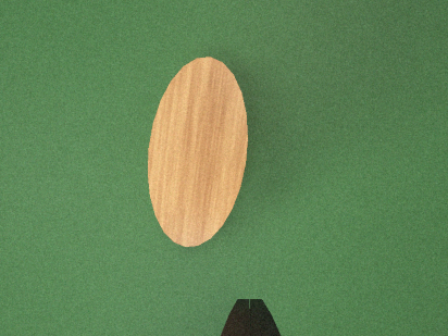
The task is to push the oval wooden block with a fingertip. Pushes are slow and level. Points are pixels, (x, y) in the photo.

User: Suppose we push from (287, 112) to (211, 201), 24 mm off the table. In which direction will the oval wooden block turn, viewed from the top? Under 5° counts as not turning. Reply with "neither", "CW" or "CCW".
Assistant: CW
